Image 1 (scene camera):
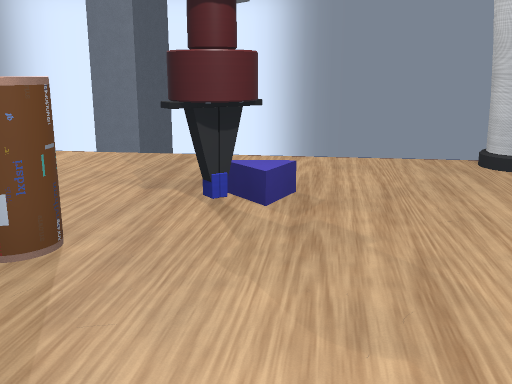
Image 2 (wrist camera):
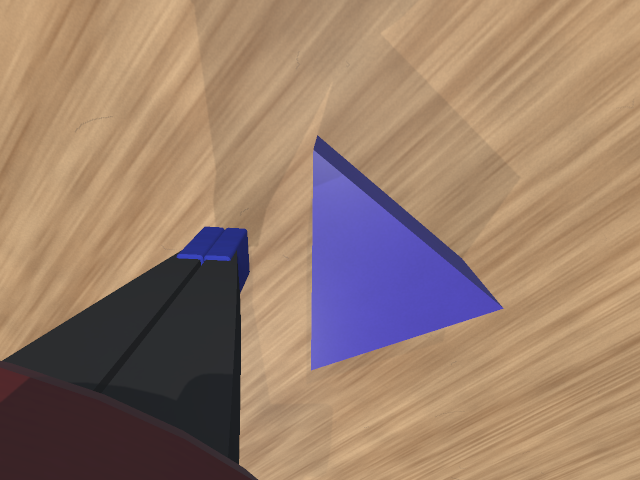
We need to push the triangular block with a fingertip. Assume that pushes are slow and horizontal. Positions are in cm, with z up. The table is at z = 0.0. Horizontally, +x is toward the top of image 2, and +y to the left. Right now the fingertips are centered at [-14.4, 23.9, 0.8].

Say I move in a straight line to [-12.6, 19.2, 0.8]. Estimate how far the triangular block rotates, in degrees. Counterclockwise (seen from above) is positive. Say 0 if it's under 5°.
-23
